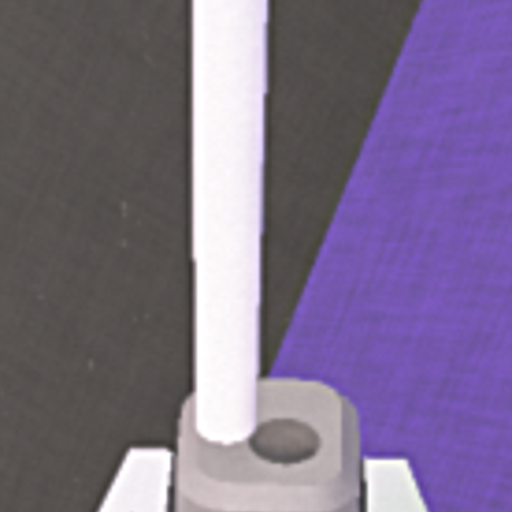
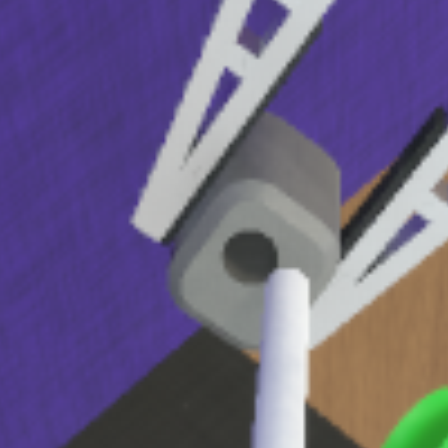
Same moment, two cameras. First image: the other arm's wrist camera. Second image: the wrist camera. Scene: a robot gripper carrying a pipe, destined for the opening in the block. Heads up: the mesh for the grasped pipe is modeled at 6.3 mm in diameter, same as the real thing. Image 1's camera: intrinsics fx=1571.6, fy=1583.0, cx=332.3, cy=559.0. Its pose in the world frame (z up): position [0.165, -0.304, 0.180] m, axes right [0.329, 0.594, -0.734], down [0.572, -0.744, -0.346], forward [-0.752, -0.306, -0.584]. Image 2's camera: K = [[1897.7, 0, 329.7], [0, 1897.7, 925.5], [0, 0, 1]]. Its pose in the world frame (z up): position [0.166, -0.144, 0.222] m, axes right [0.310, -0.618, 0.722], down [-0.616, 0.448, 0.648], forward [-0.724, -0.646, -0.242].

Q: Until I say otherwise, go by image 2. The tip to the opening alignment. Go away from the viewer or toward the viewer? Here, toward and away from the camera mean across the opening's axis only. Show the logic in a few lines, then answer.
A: Image 2: tip at (287, 289), opening at (250, 257)
Image 1: tip at (226, 423), opening at (284, 441)
Let g be the gap along the axis, d the offset away from image 2's camera, and s the offset to the right in image 2
s ≈ 5.5 mm
In image 2 it looks 3.6 mm out along the axis: 0.4 g + 0.92 d - 0.02 s = 3.6
In image 1 it looks 1.6 mm out along the axis: 0.78 g + 0.53 d - 0.33 s = 1.6
Solving: g = 2.3 mm, d = 3.0 mm
Answer: toward
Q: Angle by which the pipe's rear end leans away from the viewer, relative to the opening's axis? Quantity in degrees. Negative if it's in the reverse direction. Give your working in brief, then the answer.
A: If it were straight, the pipe would be seen about 24° from end-on
It's seen about 24° from end-on
Its rear end leans 24 - 24 = 0°
Answer: 0
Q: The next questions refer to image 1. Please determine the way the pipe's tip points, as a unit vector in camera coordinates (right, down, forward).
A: [-0.05, 0.73, 0.68]
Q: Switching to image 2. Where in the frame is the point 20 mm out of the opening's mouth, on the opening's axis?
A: (244, 321)
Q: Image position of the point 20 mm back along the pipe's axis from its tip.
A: (283, 354)
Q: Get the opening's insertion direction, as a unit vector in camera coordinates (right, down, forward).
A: [0.01, -0.68, 0.73]
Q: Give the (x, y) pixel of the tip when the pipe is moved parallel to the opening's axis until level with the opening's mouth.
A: (288, 282)
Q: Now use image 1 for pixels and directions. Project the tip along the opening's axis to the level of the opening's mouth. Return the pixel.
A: (225, 440)
